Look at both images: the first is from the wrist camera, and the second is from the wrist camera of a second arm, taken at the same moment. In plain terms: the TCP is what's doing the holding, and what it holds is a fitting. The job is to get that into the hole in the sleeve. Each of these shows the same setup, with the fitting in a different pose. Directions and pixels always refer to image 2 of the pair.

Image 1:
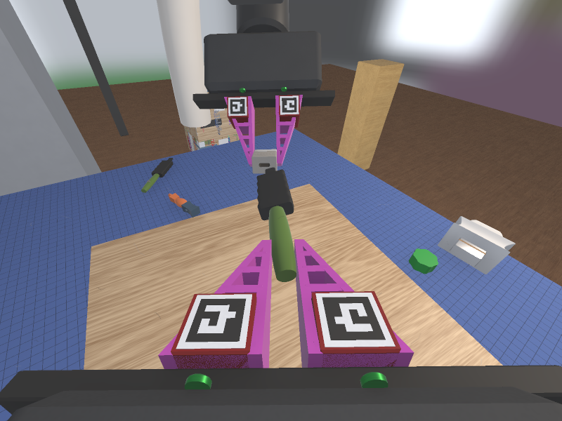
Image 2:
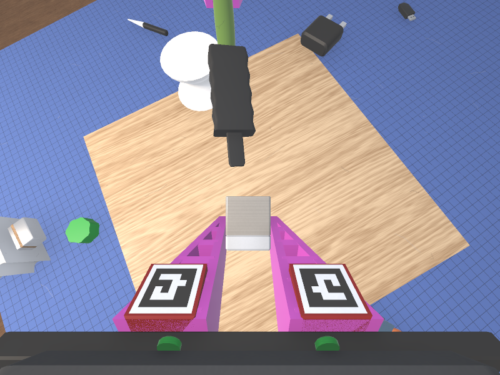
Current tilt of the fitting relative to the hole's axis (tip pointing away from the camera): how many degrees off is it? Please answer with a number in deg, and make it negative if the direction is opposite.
-5

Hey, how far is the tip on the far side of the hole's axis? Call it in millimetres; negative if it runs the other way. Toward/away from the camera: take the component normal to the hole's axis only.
-1

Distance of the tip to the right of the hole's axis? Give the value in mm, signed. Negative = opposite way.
-5

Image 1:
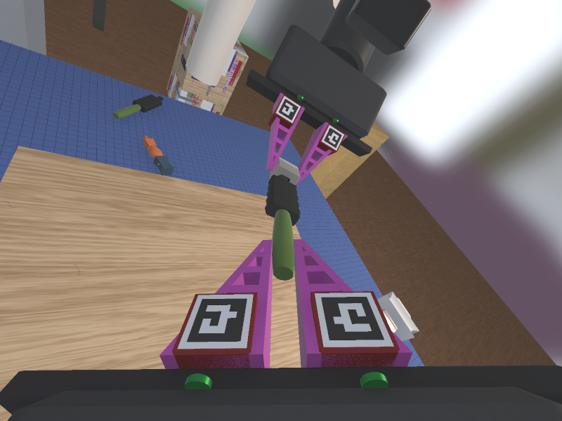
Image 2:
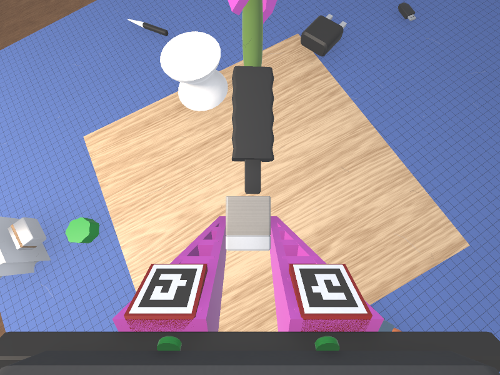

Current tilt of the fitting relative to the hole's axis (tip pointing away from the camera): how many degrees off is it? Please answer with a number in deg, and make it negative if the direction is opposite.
-1

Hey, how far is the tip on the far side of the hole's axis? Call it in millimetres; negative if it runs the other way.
0

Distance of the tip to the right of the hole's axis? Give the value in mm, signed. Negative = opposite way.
2

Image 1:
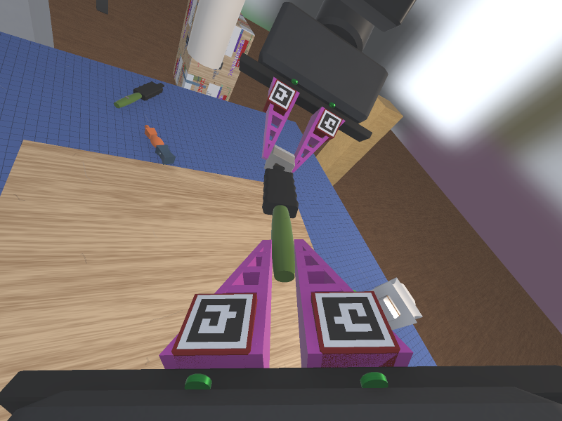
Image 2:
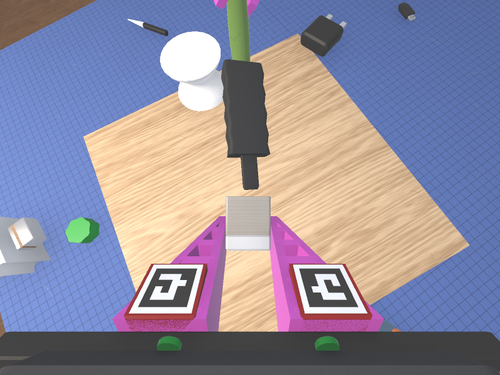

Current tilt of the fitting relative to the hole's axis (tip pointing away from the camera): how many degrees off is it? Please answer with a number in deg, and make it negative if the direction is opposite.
0

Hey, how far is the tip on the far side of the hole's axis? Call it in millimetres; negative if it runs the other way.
-1

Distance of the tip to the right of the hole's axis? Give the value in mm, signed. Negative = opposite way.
1

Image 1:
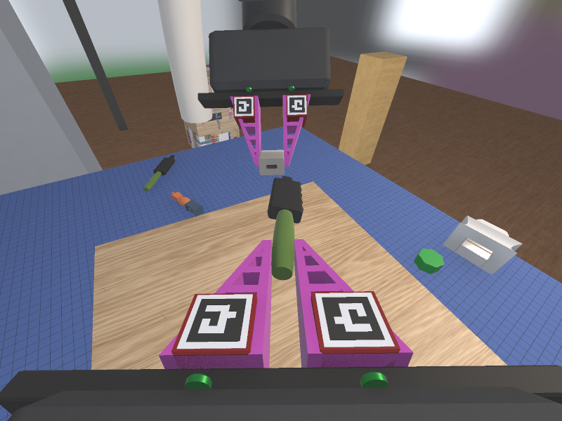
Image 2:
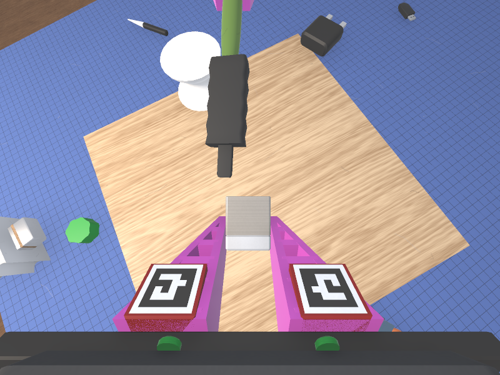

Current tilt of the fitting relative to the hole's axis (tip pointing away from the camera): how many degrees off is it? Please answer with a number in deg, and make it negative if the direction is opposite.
1

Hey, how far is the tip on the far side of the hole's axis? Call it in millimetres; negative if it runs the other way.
6

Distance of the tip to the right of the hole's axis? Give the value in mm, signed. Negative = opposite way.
-12
